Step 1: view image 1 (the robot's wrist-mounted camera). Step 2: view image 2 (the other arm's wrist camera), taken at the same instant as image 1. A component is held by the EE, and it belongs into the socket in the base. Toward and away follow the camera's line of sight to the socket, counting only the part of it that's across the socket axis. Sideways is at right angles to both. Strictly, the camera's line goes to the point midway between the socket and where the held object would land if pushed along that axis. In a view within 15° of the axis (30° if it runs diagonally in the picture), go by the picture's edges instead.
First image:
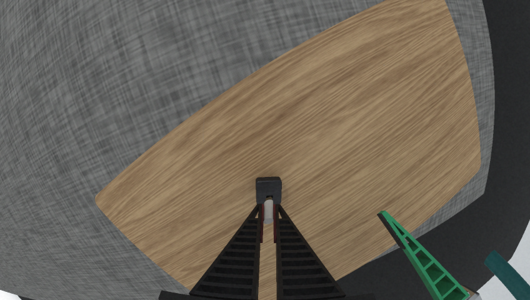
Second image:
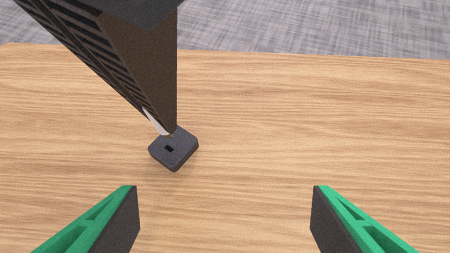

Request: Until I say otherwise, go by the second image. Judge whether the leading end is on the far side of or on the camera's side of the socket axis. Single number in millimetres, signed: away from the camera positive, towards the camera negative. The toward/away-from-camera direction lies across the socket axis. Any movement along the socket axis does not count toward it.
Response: +3.0
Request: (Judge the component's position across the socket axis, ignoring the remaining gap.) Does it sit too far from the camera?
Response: Yes.
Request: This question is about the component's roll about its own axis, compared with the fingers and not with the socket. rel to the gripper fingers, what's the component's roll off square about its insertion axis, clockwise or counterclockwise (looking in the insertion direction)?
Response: counterclockwise
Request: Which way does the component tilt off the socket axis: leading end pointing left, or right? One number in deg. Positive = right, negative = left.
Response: +7
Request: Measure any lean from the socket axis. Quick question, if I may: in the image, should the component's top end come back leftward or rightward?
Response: It should come back 7° rightward.
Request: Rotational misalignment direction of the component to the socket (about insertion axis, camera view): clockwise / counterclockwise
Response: counterclockwise
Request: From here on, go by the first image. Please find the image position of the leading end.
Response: (268, 198)
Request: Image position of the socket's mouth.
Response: (269, 197)
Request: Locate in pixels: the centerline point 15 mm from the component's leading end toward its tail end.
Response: (268, 209)
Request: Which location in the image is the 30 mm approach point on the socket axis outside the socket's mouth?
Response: (274, 218)
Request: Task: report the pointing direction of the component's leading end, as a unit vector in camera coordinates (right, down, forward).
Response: [0.02, -0.40, 0.92]
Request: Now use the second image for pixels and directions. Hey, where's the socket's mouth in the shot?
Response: (168, 148)
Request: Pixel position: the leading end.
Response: (168, 136)
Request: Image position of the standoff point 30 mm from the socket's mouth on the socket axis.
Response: (157, 119)
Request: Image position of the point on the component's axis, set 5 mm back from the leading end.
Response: (165, 131)
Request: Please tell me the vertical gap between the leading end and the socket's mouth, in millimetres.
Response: 7.4
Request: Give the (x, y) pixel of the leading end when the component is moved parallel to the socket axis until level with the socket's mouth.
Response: (171, 142)
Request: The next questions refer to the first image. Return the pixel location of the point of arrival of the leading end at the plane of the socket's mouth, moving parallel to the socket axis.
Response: (267, 193)
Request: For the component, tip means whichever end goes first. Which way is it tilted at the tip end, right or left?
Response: right
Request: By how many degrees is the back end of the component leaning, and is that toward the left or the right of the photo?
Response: 7°, toward the left.
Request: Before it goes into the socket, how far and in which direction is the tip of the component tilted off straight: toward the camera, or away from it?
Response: 3° toward the camera
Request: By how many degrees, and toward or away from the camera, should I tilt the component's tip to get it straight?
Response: 3 degrees, away from the camera.
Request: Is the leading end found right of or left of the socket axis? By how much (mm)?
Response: 0.9 mm left
